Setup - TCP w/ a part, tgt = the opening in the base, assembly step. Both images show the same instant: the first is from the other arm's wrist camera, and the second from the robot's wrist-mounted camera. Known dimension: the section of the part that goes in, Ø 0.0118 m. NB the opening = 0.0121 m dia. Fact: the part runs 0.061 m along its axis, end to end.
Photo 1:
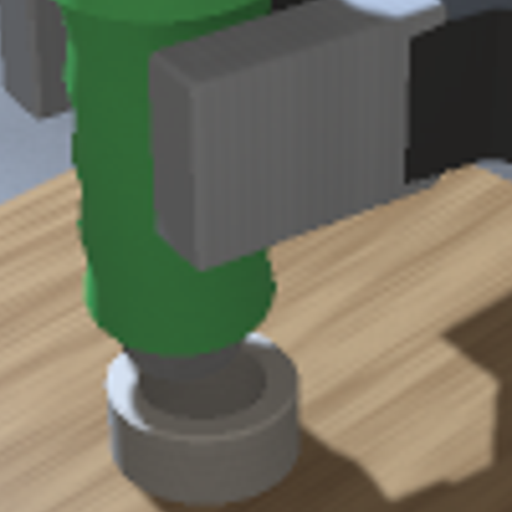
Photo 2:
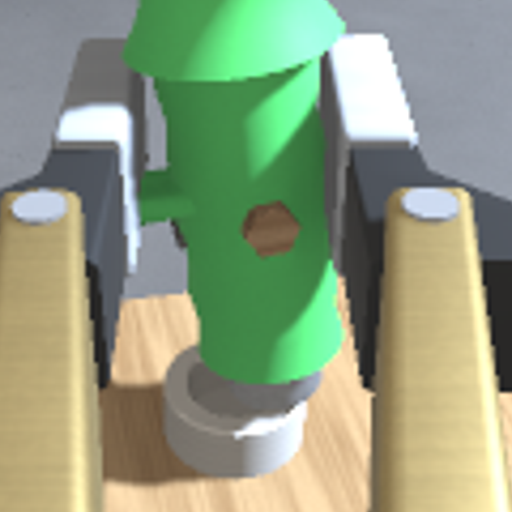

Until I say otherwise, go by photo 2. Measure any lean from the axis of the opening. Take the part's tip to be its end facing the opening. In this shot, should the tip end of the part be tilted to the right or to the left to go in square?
It should be tilted to the left.
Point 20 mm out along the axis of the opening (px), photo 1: (194, 198)
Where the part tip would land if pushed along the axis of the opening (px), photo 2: (274, 386)
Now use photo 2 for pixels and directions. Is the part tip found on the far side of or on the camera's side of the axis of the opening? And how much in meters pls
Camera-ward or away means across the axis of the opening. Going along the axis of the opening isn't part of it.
0.0006 m to the camera's side
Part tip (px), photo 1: (181, 338)
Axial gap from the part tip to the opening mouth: 0.0010 m
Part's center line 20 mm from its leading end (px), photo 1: (174, 181)
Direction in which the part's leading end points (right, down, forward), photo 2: [0.15, 0.88, 0.45]
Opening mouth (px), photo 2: (234, 381)
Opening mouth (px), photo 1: (201, 377)
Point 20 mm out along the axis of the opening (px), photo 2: (237, 254)
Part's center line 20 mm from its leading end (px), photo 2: (257, 246)
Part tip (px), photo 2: (275, 380)
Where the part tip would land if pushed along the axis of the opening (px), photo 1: (181, 347)
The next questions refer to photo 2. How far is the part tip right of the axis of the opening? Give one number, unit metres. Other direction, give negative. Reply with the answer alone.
0.0051
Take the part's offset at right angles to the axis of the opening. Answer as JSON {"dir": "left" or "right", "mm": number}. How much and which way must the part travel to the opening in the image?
{"dir": "left", "mm": 5.1}
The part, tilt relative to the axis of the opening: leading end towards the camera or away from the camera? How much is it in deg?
4° towards
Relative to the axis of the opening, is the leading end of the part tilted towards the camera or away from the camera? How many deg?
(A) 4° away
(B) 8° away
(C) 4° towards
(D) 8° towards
C
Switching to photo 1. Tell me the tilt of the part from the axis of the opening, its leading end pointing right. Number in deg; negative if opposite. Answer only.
0
